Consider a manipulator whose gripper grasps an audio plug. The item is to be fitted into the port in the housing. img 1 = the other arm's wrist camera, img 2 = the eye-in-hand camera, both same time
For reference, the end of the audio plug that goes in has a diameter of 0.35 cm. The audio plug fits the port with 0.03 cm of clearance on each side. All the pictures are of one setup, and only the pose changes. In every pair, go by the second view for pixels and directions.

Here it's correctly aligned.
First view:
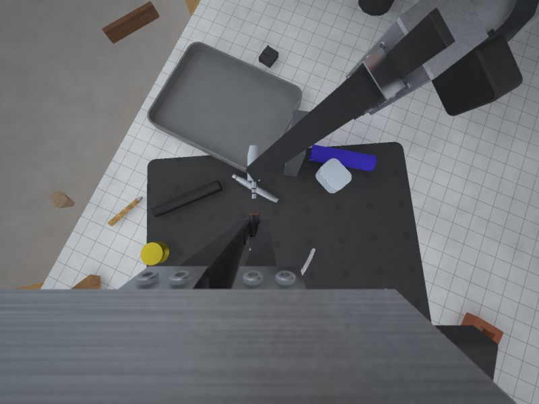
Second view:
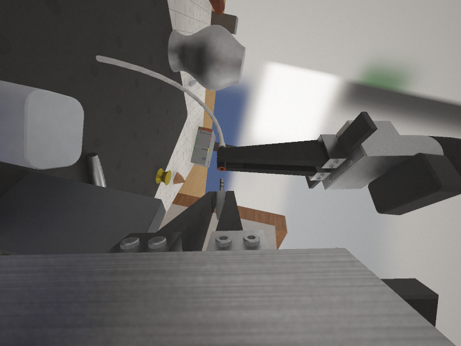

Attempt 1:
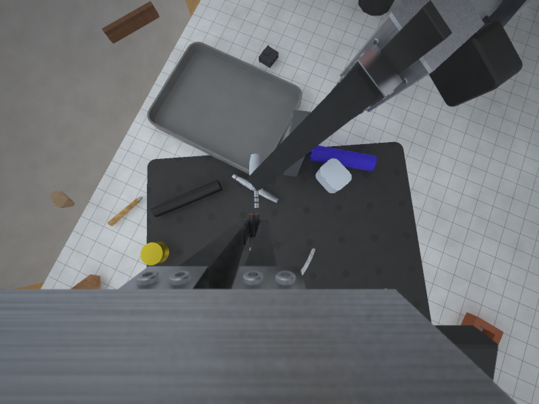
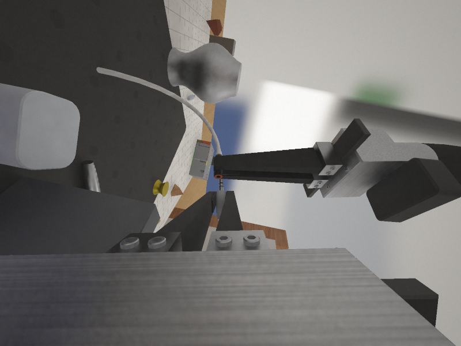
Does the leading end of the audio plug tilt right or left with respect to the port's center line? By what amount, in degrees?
left, 1°

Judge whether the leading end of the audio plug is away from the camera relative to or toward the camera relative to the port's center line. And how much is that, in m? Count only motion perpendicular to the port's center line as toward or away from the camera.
toward, 0.0021 m

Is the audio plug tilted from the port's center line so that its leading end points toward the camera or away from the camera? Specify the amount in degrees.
toward, 1°

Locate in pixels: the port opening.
(218, 176)

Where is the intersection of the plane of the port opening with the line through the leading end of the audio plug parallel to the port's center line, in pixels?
(221, 175)

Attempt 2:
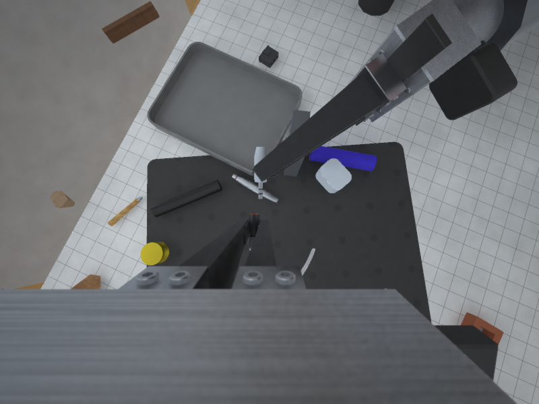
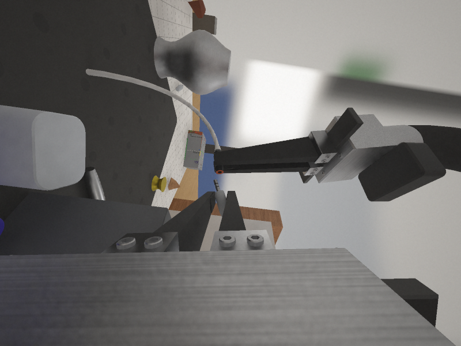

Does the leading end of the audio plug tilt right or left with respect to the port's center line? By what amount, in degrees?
left, 11°

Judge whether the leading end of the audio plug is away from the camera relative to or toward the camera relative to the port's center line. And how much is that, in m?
toward, 0.0049 m

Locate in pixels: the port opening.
(219, 172)

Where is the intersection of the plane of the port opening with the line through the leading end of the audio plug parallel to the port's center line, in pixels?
(214, 170)

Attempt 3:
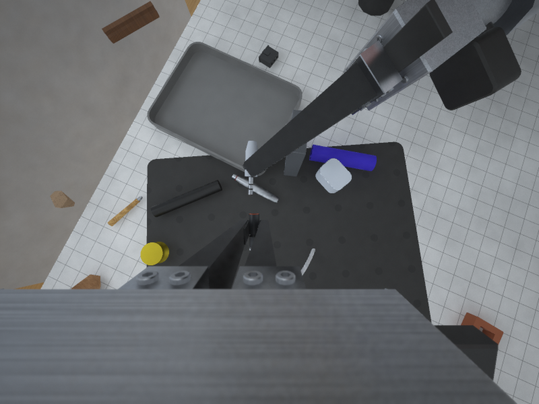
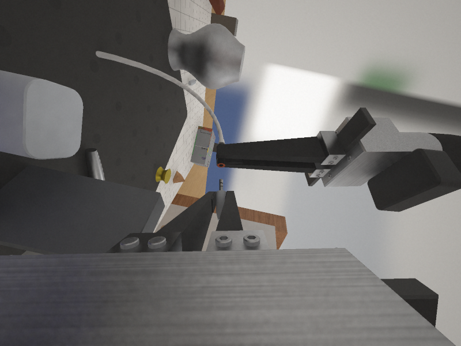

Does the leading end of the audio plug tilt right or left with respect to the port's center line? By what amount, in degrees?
left, 2°

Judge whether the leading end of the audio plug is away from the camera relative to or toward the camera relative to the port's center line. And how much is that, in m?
away, 0.0027 m

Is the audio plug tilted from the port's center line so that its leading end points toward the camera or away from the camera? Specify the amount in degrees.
away, 3°

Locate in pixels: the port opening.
(221, 165)

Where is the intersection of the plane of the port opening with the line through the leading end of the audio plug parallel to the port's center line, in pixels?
(221, 166)

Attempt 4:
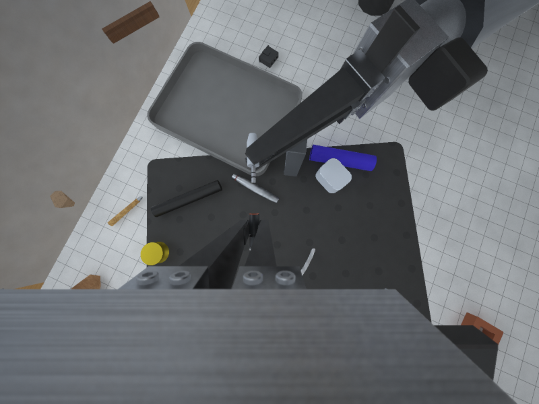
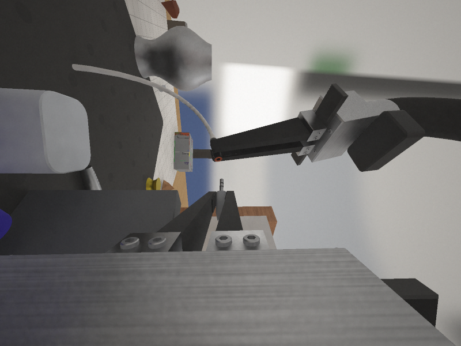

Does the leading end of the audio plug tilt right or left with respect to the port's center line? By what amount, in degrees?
right, 13°

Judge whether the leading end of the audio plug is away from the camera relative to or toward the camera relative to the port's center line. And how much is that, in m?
away, 0.0001 m

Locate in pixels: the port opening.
(218, 159)

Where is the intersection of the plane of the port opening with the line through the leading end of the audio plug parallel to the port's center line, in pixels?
(216, 159)

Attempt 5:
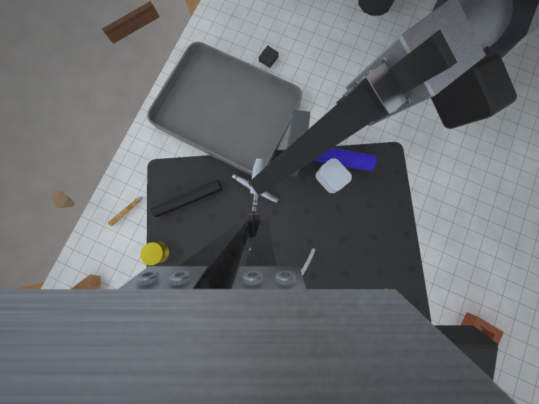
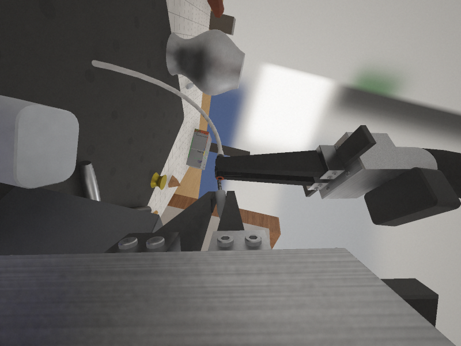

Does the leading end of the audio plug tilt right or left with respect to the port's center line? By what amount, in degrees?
left, 7°

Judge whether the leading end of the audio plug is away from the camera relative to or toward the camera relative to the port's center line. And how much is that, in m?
away, 0.0001 m

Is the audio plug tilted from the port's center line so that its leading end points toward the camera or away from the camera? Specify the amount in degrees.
away, 7°

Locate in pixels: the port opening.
(220, 178)

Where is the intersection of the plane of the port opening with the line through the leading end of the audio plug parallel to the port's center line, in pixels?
(218, 178)
